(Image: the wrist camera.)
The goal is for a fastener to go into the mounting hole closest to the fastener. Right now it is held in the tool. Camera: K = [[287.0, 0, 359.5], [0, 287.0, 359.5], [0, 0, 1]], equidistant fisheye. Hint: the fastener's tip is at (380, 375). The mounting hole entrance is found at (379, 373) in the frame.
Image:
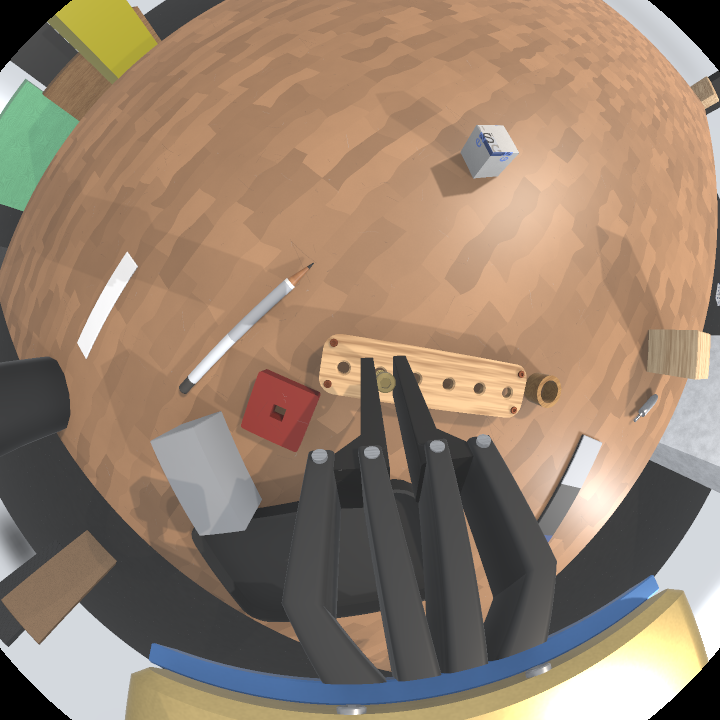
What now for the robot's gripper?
It's lined up and straight, so push it straight in.
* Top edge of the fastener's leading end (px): (380, 369)
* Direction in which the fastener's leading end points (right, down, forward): [-0.01, -0.08, 1.00]
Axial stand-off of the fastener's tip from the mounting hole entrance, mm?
Can't tell exactly when looking along the axis: probably 0 to 12 mm. A look from the side would settle it.
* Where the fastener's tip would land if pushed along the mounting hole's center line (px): (379, 373)
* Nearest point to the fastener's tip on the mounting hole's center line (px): (380, 375)
